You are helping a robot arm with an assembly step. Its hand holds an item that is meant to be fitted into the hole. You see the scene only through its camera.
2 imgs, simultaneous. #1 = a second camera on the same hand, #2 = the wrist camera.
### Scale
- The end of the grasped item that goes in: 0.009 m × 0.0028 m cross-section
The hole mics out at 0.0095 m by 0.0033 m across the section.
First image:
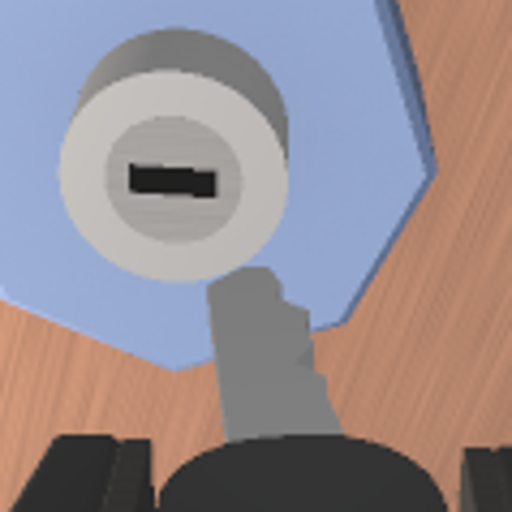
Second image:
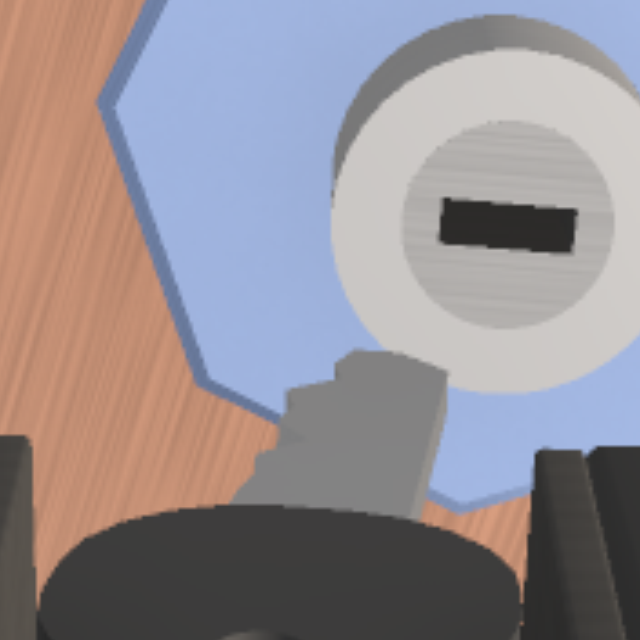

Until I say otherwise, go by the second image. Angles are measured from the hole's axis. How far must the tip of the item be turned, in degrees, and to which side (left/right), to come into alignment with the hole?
7 degrees, left

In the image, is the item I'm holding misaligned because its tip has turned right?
Yes

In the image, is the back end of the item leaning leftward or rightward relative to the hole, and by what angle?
Leftward, 7°

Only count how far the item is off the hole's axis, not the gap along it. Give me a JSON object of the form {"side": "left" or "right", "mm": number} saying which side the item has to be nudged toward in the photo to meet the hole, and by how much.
{"side": "right", "mm": 9.7}

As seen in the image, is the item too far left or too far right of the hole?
Too far left

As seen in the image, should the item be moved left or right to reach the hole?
Right

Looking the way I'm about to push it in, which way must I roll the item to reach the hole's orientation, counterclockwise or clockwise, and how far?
Clockwise, 3°.

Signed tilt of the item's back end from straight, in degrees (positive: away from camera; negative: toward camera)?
-2°

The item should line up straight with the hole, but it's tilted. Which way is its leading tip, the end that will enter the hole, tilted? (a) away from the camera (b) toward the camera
a

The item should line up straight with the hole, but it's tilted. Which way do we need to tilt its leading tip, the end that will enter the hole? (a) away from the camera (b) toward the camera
b
